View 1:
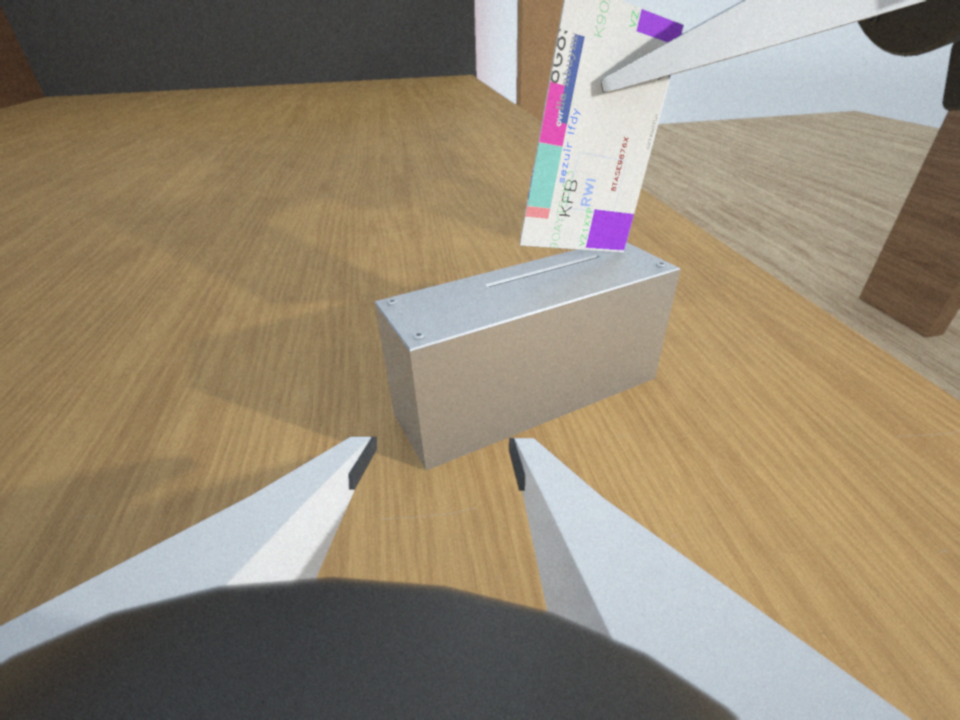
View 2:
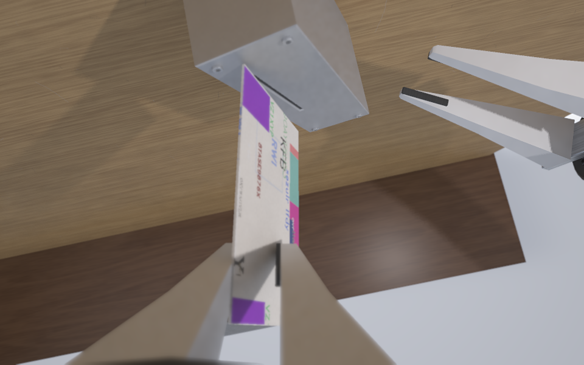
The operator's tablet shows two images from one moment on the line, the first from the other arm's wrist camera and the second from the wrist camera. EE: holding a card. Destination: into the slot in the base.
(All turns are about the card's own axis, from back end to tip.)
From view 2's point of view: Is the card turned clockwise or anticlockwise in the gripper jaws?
anticlockwise
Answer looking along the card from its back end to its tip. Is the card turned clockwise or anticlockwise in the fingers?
anticlockwise
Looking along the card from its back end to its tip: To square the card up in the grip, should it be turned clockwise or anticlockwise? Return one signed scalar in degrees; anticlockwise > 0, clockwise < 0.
-23
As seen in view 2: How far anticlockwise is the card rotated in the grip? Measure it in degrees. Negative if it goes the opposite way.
23
